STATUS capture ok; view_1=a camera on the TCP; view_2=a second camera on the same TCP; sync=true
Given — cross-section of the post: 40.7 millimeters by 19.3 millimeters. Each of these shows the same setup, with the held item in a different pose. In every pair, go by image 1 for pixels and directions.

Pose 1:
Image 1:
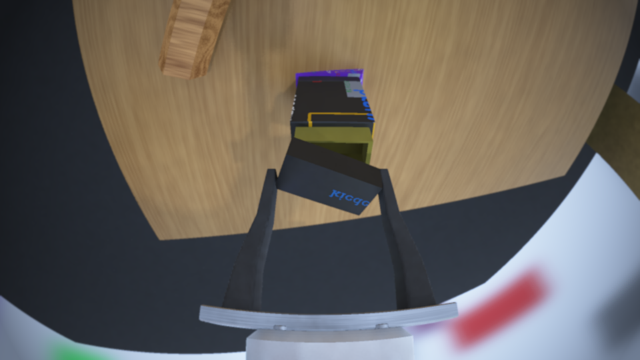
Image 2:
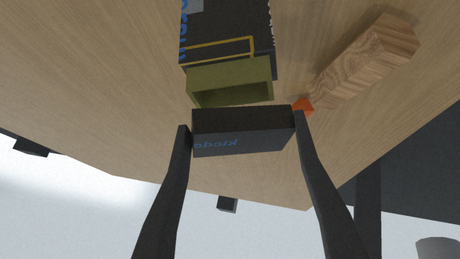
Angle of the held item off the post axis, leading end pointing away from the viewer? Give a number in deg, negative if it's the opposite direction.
-2
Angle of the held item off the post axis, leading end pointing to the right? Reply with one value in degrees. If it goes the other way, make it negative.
+7
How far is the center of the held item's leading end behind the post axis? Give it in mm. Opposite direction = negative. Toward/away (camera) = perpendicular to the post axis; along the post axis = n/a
-1.7
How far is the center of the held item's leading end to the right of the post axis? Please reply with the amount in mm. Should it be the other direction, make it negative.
-2.3
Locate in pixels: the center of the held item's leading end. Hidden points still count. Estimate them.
(329, 169)
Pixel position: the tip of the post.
(333, 155)
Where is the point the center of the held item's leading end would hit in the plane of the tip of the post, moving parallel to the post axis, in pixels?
(328, 153)

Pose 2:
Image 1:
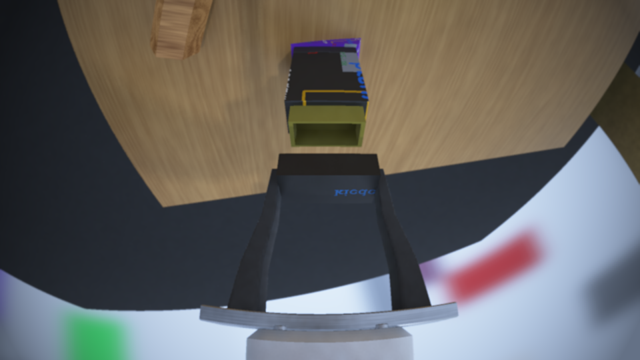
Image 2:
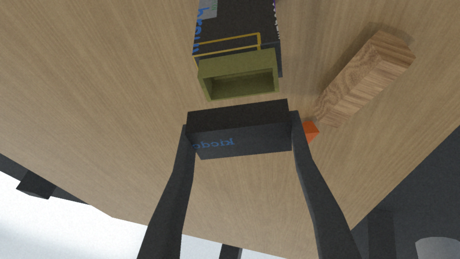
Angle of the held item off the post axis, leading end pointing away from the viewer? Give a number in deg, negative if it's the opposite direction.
0
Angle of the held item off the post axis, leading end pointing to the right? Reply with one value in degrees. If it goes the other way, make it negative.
0
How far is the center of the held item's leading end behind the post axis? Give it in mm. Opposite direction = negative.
0.0
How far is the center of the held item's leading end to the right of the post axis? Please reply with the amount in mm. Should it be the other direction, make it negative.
0.0
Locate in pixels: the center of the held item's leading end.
(327, 168)
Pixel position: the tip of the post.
(326, 134)
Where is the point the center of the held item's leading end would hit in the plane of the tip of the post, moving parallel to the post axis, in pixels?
(326, 134)

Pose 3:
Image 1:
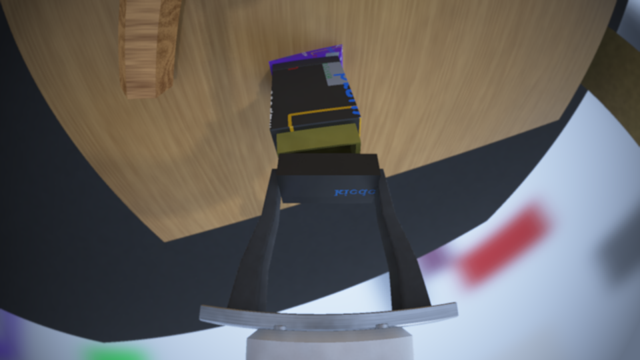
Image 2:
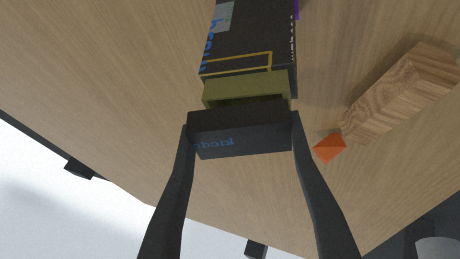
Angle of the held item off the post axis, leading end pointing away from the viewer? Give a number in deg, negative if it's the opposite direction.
0
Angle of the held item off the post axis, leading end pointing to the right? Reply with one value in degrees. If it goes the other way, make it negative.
+7
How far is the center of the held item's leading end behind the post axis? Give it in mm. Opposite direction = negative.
-0.4
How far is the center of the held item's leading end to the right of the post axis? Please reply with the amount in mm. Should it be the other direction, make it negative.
+2.8
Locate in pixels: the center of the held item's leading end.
(327, 168)
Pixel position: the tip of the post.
(320, 160)
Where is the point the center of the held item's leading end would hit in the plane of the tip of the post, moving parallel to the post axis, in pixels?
(326, 158)

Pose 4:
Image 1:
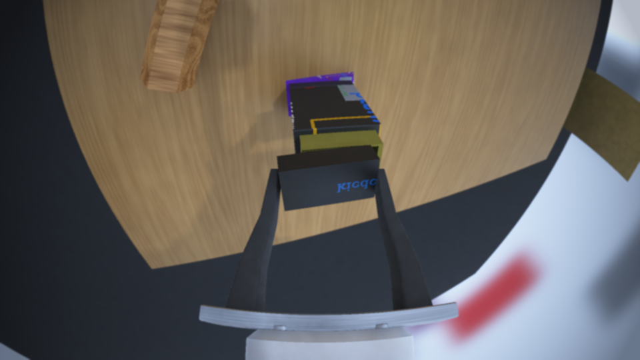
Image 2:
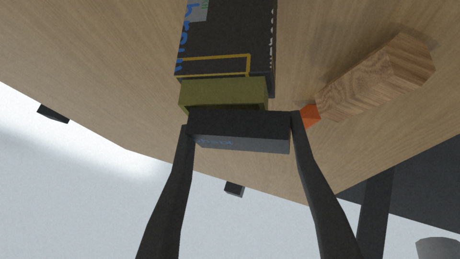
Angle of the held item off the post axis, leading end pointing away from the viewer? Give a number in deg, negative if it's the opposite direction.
+1
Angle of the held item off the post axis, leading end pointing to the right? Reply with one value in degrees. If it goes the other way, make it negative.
-4
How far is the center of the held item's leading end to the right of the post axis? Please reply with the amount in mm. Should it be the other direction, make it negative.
-9.5
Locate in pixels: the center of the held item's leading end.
(325, 169)
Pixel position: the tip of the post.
(342, 162)
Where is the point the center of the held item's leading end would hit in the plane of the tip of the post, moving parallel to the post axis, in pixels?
(324, 165)

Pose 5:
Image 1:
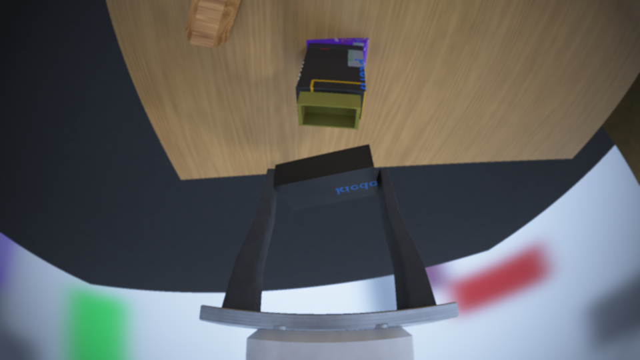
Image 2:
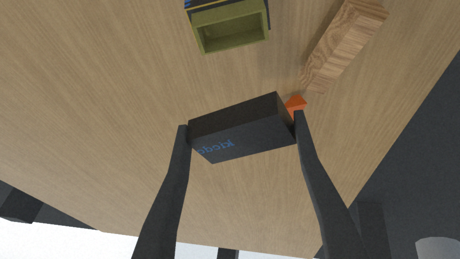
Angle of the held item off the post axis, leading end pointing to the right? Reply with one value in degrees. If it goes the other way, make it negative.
-7
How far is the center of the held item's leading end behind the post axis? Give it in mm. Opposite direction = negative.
-12.8
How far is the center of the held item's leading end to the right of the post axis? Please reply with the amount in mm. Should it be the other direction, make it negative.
+2.4
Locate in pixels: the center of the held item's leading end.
(327, 168)
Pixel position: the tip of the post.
(328, 116)
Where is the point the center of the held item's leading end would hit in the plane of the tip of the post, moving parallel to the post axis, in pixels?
(333, 102)
